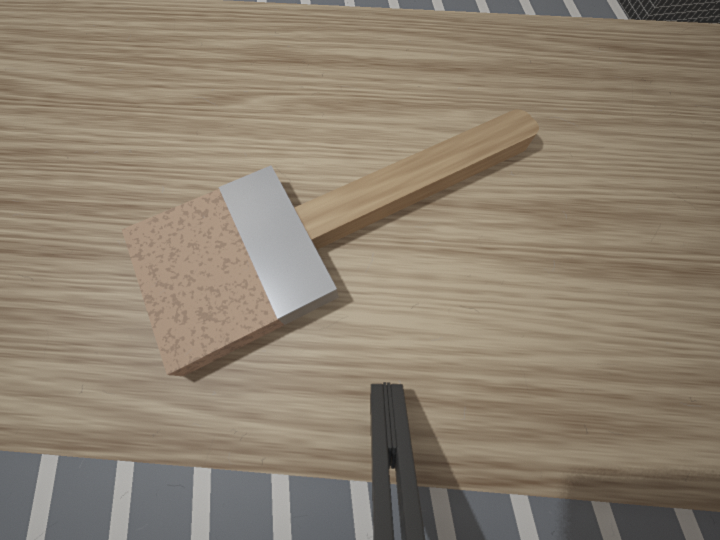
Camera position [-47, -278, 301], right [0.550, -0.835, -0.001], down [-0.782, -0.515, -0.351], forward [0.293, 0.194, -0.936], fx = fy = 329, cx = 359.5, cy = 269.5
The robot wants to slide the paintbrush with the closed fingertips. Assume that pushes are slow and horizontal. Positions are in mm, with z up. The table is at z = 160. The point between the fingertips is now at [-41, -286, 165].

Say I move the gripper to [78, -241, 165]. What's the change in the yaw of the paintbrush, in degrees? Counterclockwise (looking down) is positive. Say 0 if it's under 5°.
15
